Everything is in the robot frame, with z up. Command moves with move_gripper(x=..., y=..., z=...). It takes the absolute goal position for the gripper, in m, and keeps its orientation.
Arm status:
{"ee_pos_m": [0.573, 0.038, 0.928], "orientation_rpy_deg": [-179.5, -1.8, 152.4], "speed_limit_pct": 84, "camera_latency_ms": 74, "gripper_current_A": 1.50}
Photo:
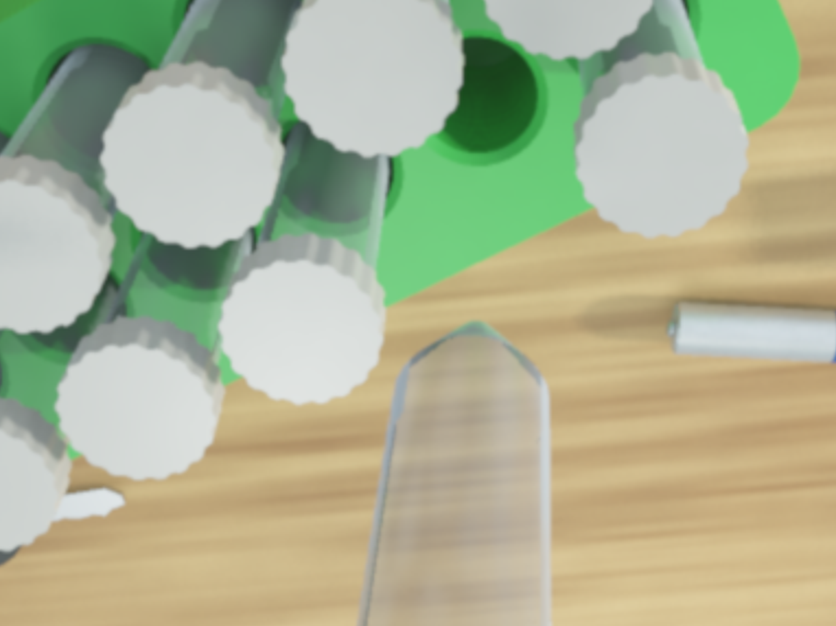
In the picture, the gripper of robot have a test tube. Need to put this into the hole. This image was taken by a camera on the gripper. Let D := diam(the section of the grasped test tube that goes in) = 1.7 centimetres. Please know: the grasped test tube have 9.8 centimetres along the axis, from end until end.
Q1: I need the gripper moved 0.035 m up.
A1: move_gripper(x=0.573, y=0.038, z=0.963)

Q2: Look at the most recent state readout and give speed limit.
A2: 84%
